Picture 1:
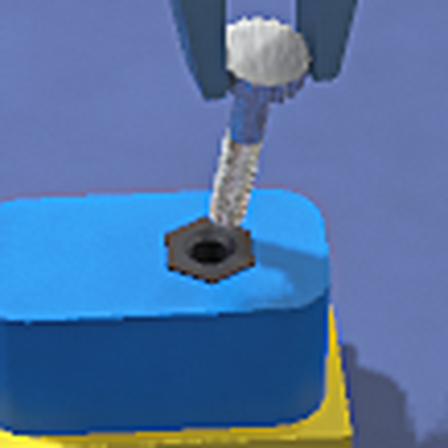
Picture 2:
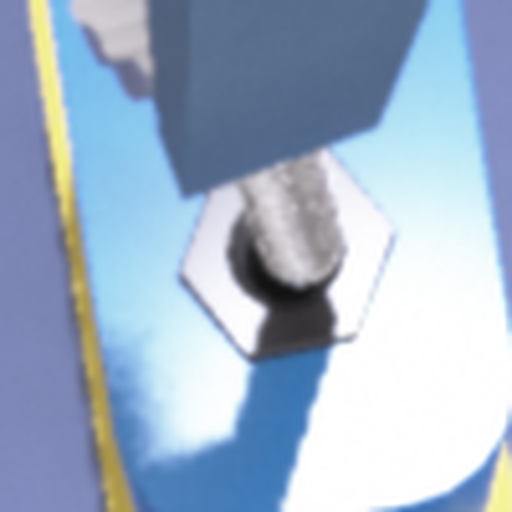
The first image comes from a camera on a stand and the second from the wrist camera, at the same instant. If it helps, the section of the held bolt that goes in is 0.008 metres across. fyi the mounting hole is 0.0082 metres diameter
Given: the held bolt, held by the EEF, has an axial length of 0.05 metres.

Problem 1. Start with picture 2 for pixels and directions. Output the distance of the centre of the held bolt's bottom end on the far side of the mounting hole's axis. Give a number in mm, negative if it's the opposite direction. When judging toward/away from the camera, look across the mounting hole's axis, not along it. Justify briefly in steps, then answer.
Picture 2: bottom at [303, 238], mounting hole at [286, 249]
Picture 1: bottom at [226, 214], mounting hole at [209, 246]
Let g be the gap along the axis, d the offset away from picture 2's camera, and s the offset to the right in picture 2
s ≈ 1.6 mm
In picture 2 it looks 0.8 mm out along the axis: 0.49 g + 0.87 d - 0.01 s = 0.8
In picture 1 it looks 6.8 mm out along the axis: 0.74 g + 0.03 d + 0.67 s = 6.8
Solving: g = 7.9 mm, d = -3.5 mm
=> -3.5

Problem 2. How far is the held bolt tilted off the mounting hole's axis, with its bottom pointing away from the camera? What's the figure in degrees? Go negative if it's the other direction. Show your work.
Bottom at [303, 238]
10 mm back along its center line: [288, 191]
If it were straight, that would be at [302, 171]
The difference has a component of 17.5 px towards the camera
At about 11.94 px/mm, that's 17.5 / 11.94 = 1.5 mm
Its upper end leans asin(1.5 / 10) = 9° that way, so its bottom points away from the camera
=> 9

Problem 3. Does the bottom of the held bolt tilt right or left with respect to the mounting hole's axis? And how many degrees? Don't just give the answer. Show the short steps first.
Bottom at [303, 238]
10 mm back along its center line: [288, 191]
If it were straight, that would be at [302, 171]
The difference has a component of 14.1 px left
At about 11.8 px/mm, that's 14.1 / 11.8 = 1.2 mm
Its upper end leans asin(1.2 / 10) = 7° that way, so its bottom points right
=> 7° right
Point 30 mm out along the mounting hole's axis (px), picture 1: [210, 139]
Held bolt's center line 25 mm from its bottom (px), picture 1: [244, 136]
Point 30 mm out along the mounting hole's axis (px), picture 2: [277, 31]
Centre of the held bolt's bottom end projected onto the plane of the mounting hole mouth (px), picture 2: [304, 285]
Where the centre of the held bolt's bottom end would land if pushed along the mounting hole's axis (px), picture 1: [226, 242]
